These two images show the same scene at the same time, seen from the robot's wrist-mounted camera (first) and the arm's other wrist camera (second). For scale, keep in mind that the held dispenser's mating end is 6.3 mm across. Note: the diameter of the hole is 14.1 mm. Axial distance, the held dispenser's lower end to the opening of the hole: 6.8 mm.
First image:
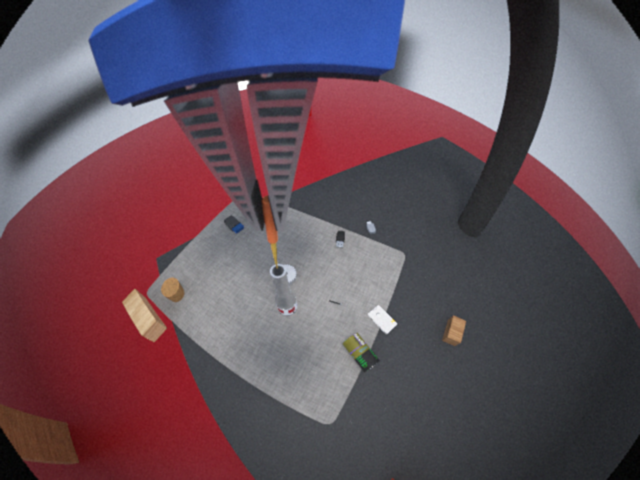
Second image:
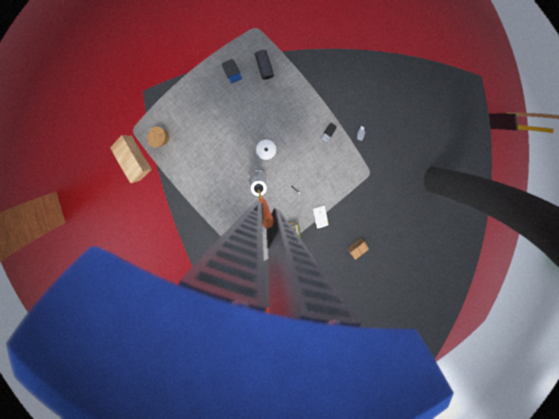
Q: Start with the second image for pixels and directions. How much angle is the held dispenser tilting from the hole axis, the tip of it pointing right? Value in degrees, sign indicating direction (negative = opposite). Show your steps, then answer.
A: Tip at (258, 189)
50 mm back along its center line: (261, 202)
If it were straight, that would be at (259, 199)
The difference has a component of 2.0 px right
At about 1.01 px/mm, that's 2.0 / 1.01 = 2.0 mm
Its rear end leans asin(2.0 / 50) = 2° that way, so its tip points left
=> -2
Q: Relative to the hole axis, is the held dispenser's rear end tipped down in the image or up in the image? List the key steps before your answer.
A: Tip at (258, 189)
50 mm back along its center line: (261, 202)
If it were straight, that would be at (259, 199)
The difference has a component of 3.2 px down in the image
At about 0.98 px/mm, that's 3.2 / 0.98 = 3.3 mm
Its rear end leans asin(3.3 / 50) = 4° that way, so its tip points up in the image
=> down
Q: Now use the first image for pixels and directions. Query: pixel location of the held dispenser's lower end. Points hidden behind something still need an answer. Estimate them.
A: (276, 267)
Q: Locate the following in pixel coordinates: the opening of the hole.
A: (277, 270)
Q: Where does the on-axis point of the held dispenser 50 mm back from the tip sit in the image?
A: (273, 240)
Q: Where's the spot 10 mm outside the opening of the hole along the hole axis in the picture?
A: (276, 265)
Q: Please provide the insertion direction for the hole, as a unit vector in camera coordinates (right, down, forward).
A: [-0.03, 0.64, 0.77]
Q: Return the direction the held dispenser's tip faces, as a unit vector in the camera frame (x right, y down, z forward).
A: [-0.09, 0.61, 0.79]
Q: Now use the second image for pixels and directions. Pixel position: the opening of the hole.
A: (258, 188)
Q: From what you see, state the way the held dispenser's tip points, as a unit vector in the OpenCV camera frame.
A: [-0.17, -0.33, 0.93]
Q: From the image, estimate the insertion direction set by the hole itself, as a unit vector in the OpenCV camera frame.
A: [-0.13, -0.27, 0.95]
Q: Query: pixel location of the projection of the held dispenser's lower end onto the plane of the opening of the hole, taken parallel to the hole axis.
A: (258, 188)
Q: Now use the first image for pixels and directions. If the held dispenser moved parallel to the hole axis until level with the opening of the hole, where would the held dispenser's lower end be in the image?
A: (277, 271)
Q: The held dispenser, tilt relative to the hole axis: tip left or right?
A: left
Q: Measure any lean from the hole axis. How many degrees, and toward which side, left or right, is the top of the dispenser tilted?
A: 3 degrees, right
